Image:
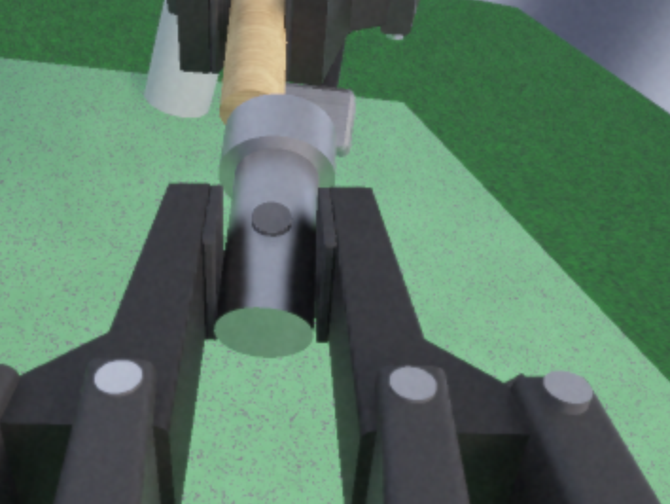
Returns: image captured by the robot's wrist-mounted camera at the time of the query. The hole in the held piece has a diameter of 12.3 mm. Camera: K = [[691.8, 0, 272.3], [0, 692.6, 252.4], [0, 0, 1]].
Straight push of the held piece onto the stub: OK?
Not yet. Tilt the held piece's tail end 3 degrees further from the camera, pivoting on its leading end. Move the held piece 5.5 mm to the left and 0.7 mm further from the camera. Then push it straight on.
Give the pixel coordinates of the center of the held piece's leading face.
(280, 136)
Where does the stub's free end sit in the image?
(251, 114)
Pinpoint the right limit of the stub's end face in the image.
(283, 116)
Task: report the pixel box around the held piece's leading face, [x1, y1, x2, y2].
[225, 92, 336, 174]
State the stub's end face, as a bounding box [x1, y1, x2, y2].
[219, 90, 283, 136]
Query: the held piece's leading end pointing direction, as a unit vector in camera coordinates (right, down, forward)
[0.06, -0.80, 0.60]
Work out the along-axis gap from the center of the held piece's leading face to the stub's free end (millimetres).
5.8
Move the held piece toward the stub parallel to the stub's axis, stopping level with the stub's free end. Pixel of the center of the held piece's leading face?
(281, 113)
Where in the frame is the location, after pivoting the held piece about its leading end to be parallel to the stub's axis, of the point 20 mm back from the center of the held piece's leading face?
(276, 225)
